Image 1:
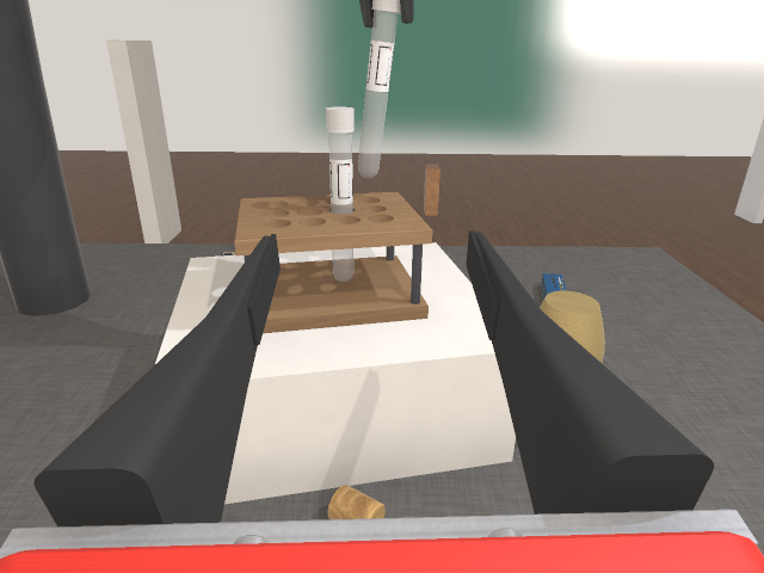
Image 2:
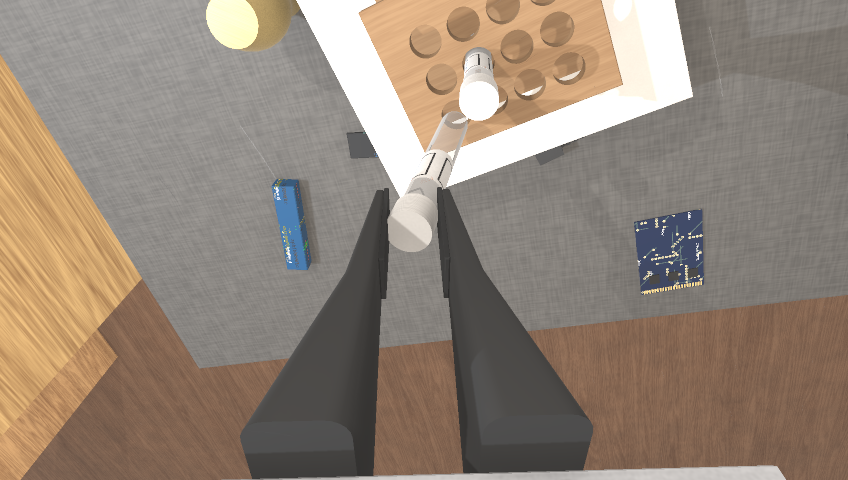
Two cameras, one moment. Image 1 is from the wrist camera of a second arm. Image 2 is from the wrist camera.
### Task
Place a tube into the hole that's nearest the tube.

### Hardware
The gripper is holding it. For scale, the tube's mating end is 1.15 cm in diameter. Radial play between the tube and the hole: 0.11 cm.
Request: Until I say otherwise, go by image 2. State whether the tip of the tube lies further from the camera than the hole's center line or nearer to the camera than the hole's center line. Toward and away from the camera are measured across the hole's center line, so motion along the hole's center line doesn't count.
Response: Nearer
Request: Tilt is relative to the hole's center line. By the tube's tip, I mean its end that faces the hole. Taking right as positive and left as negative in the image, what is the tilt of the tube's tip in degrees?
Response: 7°
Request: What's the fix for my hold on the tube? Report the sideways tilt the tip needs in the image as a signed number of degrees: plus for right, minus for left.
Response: -7°
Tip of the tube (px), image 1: x=367, y=177
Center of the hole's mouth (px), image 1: x=368, y=200
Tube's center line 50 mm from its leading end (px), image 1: x=378, y=80
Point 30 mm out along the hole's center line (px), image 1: x=368, y=145
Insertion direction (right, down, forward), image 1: [-0.01, 0.91, 0.42]
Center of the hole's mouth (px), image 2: x=456, y=114
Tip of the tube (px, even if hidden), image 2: x=456, y=120
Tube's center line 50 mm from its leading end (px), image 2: x=434, y=169
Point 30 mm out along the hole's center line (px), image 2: x=454, y=139
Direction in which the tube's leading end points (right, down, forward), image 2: [0.20, -0.53, 0.82]
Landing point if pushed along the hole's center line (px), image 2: x=456, y=110
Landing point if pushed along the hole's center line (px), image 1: x=367, y=200
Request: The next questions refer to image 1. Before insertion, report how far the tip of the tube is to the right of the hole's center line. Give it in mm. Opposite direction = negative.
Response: -0.5
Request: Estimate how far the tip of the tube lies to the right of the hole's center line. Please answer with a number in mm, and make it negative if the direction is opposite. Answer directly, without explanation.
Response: -0.5
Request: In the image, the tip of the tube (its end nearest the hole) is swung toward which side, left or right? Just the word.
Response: left
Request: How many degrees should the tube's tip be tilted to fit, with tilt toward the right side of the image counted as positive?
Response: 7°
